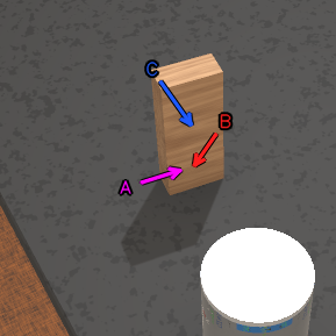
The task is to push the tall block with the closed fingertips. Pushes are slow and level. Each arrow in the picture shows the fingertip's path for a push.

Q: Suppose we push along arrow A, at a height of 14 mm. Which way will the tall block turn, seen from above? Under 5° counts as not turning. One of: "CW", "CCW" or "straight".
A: straight
